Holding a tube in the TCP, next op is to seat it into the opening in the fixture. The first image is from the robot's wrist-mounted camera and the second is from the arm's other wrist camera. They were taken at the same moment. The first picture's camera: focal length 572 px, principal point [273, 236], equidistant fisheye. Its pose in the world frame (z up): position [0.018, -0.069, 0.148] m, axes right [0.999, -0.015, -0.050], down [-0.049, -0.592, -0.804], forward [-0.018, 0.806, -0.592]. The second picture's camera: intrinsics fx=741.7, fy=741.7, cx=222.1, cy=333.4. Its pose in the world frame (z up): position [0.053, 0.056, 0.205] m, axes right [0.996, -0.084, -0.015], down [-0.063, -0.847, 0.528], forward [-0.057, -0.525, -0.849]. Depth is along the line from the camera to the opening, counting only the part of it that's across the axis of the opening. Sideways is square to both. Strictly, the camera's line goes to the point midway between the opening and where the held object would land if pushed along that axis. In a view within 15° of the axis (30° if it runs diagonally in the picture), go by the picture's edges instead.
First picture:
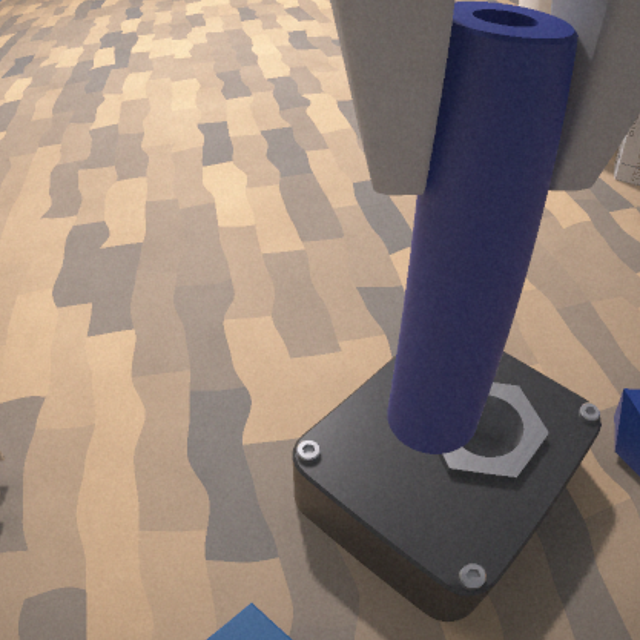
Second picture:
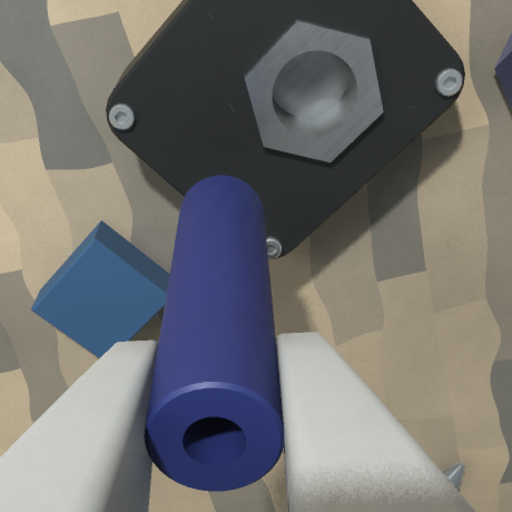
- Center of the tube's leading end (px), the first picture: [432, 415]
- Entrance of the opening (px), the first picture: [487, 424]
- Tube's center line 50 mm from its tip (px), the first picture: [481, 196]
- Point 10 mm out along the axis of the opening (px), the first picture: [496, 401]
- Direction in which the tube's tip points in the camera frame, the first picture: [0.05, 0.81, 0.59]
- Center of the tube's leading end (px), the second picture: [221, 215]
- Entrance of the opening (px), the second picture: [314, 95]
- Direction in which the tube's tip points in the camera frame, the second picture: [0.01, -0.52, 0.85]
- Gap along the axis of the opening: 30.3 mm
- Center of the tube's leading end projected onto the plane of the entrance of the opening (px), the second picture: [223, 168]
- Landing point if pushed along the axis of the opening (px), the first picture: [412, 488]
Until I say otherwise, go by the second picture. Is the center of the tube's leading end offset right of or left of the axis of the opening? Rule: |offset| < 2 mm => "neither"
Left
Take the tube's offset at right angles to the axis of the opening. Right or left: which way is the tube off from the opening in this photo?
It's off to the left.
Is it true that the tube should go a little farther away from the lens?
No
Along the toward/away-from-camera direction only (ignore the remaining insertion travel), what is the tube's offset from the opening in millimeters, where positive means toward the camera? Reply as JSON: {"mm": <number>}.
{"mm": -14.4}
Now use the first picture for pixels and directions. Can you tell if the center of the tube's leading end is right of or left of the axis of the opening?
Left
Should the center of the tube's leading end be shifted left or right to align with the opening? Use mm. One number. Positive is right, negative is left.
12.4
